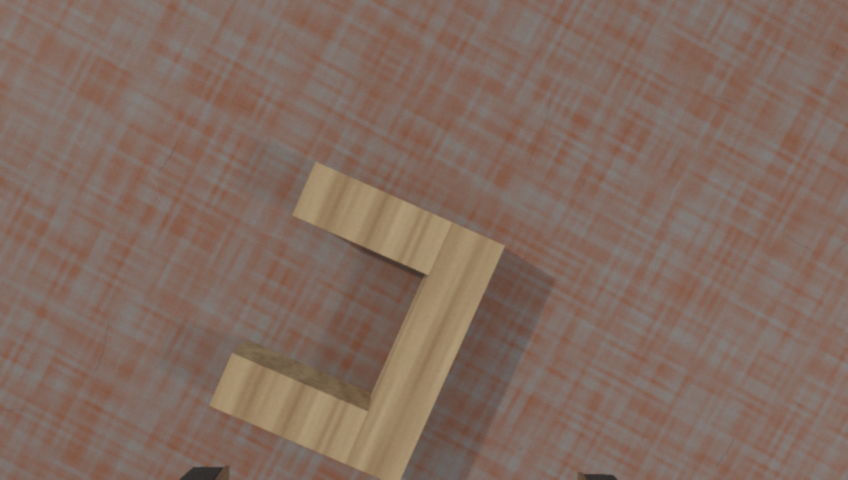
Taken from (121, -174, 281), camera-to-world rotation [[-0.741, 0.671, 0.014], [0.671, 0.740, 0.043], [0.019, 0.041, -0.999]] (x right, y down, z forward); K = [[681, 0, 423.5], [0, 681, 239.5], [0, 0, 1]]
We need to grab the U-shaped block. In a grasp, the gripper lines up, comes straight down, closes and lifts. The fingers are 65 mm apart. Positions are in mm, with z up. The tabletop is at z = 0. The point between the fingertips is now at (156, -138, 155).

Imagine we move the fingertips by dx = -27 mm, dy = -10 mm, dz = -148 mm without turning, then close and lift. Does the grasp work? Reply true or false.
true

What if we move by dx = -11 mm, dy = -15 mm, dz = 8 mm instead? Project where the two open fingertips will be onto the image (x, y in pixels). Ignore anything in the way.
(204, 391) and (577, 399)

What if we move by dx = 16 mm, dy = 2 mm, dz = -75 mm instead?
(260, 418) and (479, 423)

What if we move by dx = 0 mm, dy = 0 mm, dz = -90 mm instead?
(304, 366) and (508, 370)

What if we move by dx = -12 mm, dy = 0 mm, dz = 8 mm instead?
(266, 449) and (638, 456)

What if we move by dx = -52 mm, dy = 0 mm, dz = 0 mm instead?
(436, 288) and (783, 297)

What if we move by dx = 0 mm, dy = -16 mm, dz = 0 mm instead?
(172, 415) and (522, 422)
